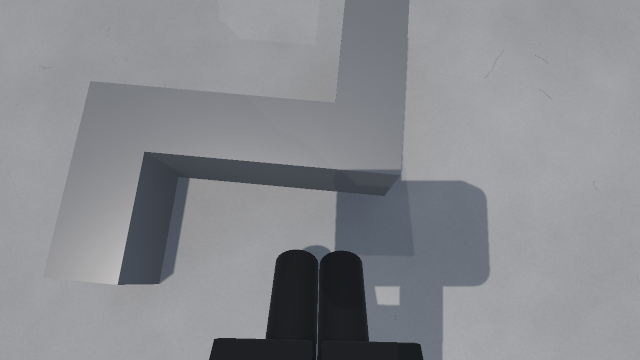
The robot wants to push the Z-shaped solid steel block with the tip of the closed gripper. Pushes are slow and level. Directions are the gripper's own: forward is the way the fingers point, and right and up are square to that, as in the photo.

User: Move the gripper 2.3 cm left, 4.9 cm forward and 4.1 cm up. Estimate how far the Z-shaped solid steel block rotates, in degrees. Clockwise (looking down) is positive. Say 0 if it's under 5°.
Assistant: -26

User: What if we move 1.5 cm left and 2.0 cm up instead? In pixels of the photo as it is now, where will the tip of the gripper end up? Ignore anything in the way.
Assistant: [268, 211]

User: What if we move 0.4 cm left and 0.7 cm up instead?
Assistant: [307, 244]

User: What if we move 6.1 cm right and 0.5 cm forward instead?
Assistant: [509, 253]

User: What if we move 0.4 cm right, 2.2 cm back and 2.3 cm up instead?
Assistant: [337, 262]
